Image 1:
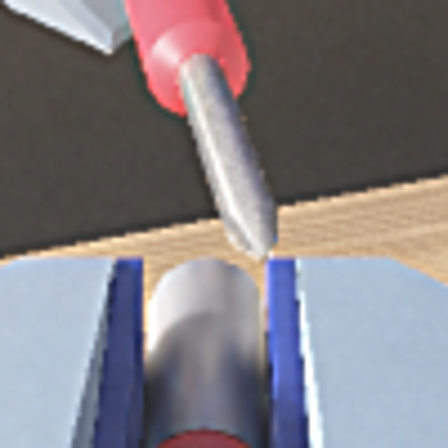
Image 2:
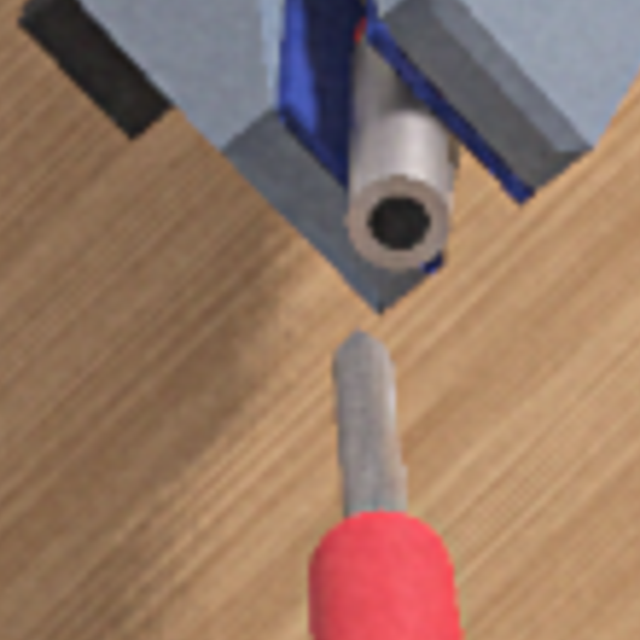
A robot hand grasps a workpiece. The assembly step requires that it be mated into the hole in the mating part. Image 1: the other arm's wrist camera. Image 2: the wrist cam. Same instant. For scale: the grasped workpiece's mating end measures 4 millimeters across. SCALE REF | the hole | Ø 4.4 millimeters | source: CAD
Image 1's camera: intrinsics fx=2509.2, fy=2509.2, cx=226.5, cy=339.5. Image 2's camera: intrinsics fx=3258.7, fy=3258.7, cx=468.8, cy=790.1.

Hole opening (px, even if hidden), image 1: [207, 311]
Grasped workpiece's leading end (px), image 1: [265, 259]
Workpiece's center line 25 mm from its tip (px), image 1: [220, 133]
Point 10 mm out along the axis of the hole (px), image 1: [208, 261]
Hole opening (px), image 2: [398, 222]
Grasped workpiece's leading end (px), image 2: [359, 333]
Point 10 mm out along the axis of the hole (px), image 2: [398, 287]
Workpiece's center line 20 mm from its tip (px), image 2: [368, 442]
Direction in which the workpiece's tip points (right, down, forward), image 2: [-0.06, -0.47, 0.88]
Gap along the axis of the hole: 11.3 mm
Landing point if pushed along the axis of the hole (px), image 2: [361, 258]
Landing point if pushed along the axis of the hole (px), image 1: [267, 316]

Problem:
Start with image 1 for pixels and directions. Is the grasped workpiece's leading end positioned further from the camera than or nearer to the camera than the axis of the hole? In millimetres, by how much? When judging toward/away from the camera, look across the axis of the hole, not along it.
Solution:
0.4 mm further

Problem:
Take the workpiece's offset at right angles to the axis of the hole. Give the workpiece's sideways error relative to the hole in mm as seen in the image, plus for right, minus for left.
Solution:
+3.8 mm

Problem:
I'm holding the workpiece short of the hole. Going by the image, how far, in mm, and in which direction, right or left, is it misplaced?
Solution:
3.8 mm, right

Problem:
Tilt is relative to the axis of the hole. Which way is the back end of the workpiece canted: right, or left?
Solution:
It's canted left.

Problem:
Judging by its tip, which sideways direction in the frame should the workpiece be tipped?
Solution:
Left

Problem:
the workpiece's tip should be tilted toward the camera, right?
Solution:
yes

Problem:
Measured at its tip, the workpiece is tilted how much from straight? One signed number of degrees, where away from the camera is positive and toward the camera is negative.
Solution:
+4°

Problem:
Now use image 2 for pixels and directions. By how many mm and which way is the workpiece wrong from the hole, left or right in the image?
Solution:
2.6 mm left
